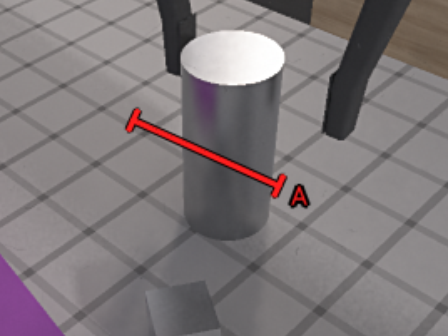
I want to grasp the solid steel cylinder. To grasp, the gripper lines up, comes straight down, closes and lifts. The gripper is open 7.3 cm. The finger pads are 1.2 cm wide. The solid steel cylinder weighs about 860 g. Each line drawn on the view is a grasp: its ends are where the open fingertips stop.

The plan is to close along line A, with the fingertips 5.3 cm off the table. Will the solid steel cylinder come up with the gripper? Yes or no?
No
